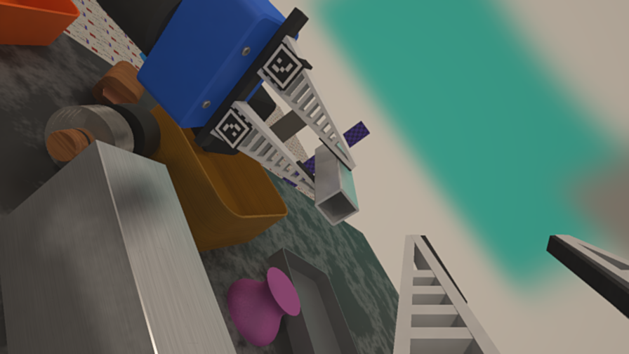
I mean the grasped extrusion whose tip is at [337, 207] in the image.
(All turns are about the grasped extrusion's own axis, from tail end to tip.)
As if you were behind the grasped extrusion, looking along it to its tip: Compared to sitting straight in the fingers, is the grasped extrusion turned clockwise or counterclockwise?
counterclockwise
